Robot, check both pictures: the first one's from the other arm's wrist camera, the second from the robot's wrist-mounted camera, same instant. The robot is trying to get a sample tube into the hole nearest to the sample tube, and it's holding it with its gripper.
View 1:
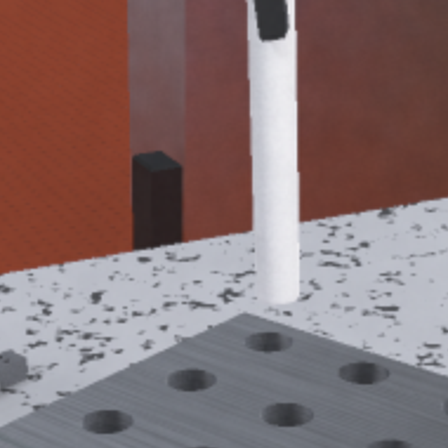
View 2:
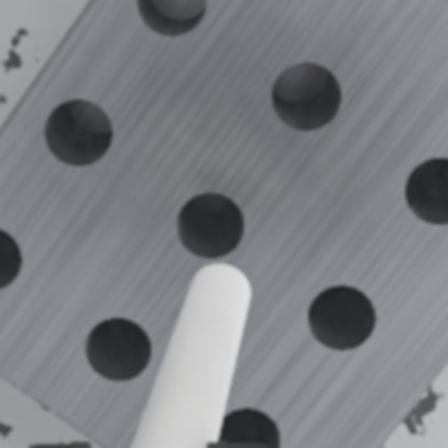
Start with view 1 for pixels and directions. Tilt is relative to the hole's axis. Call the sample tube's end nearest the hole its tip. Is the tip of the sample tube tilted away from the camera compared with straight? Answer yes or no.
no
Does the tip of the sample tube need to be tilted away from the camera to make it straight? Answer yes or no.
yes
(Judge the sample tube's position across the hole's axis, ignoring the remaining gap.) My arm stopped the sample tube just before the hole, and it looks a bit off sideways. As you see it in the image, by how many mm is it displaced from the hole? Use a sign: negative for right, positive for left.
+3 mm
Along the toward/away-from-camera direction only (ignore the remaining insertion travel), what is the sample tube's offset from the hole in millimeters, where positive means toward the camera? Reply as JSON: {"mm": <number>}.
{"mm": 2}
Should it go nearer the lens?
No
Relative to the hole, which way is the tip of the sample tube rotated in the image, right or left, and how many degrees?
Right, 3 degrees
